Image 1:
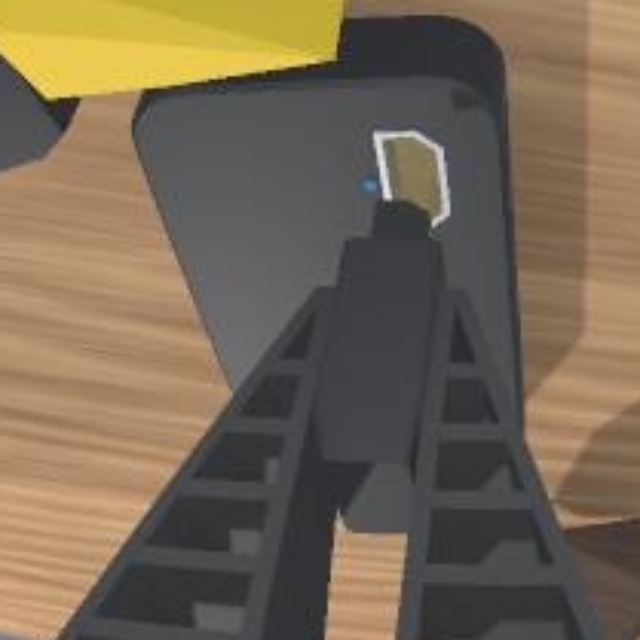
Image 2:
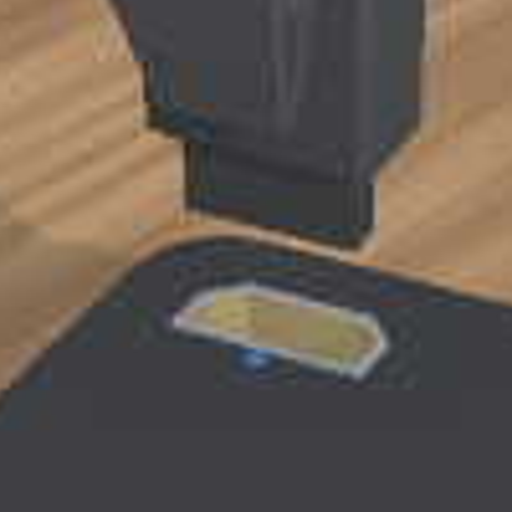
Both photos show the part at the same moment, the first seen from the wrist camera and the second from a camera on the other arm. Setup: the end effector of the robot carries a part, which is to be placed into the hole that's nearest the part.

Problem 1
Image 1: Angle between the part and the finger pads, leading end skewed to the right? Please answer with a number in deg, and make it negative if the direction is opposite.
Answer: 0

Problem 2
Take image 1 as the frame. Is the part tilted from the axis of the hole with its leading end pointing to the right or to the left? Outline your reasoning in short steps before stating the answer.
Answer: Leading end at (409, 242)
30 mm back along its center line: (385, 418)
If it were straight, that would be at (394, 418)
The difference has a component of 8.4 px to the left
At about 8.03 px/mm, that's 8.4 / 8.03 = 1.0 mm
Its rear end leans asin(1.0 / 30) = 2° that way, so its leading end points to the right
So: Right

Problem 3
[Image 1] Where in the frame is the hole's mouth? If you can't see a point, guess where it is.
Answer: (414, 182)

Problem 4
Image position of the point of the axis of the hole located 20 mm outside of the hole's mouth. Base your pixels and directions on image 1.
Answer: (404, 283)

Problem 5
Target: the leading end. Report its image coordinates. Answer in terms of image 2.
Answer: (286, 214)

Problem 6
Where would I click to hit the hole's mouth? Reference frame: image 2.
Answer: (287, 325)

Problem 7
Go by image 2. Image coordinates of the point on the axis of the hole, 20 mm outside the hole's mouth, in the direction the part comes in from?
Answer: (286, 145)

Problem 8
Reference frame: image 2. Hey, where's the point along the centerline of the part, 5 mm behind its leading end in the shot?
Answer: (285, 169)

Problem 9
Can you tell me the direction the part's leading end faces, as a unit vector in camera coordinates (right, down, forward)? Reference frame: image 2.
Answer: [-0.01, 0.86, 0.51]

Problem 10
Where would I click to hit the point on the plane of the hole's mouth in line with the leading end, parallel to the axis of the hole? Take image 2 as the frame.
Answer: (287, 324)

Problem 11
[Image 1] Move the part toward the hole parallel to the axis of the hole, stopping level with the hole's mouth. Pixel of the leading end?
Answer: (415, 182)
